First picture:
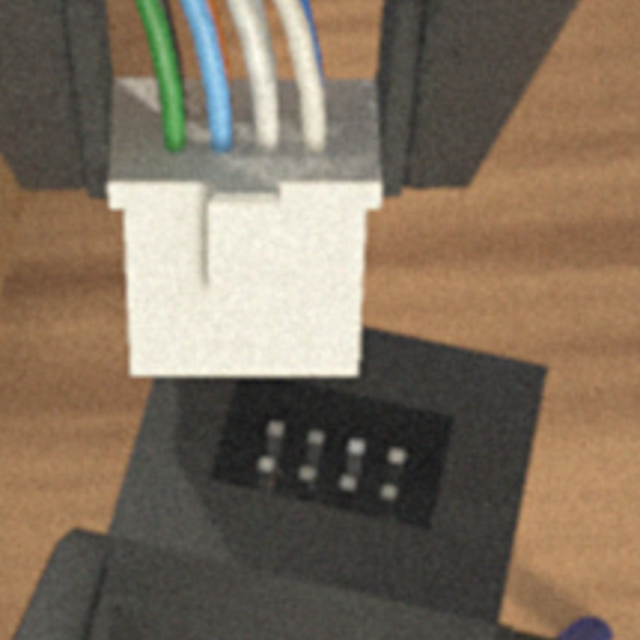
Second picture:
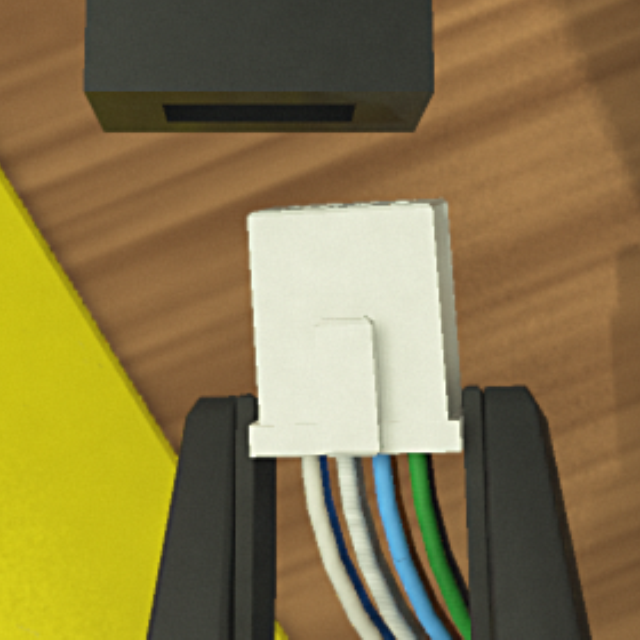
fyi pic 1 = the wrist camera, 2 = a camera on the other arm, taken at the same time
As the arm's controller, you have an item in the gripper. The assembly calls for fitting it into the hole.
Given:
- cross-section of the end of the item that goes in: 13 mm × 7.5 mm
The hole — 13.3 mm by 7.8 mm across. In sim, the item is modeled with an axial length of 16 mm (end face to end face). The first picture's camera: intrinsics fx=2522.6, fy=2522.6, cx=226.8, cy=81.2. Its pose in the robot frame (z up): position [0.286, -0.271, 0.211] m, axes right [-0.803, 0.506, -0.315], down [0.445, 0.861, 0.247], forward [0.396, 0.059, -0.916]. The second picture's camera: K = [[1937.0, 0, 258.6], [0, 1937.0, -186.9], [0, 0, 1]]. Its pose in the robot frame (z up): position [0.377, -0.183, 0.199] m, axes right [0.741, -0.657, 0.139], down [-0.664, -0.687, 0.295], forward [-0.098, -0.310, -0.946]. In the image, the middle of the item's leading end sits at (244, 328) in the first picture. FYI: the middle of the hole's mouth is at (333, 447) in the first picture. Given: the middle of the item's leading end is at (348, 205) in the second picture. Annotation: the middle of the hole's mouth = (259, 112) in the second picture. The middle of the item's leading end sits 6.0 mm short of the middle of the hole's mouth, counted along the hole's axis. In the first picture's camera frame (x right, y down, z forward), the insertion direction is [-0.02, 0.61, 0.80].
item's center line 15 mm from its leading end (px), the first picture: (244, 147)
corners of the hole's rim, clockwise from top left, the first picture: (239, 368), (455, 416), (430, 530), (208, 479)
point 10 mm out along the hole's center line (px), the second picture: (259, 258)
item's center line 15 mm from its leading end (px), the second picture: (363, 424)
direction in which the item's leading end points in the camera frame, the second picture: [-0.06, -0.99, 0.16]
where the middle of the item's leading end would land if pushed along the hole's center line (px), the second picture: (347, 119)
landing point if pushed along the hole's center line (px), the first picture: (241, 381)
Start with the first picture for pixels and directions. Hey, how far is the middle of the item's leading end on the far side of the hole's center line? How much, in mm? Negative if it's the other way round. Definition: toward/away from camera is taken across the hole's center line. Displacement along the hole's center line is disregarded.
4.1
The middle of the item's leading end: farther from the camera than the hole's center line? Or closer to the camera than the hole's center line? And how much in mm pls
farther, 4.1 mm
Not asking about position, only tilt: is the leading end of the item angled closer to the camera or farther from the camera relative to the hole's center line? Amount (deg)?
closer, 9°
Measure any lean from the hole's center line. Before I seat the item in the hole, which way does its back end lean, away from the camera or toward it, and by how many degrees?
Away from the camera, by 9 degrees.
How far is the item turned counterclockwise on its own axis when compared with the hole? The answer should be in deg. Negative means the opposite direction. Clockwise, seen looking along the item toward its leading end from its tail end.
14
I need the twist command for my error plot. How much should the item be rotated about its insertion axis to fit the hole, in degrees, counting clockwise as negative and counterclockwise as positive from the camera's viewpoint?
-14°
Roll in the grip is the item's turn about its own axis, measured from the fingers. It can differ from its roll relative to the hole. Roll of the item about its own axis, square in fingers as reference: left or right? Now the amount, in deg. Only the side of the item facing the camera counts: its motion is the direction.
0°
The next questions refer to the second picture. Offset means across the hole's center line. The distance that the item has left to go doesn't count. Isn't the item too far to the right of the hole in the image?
Yes
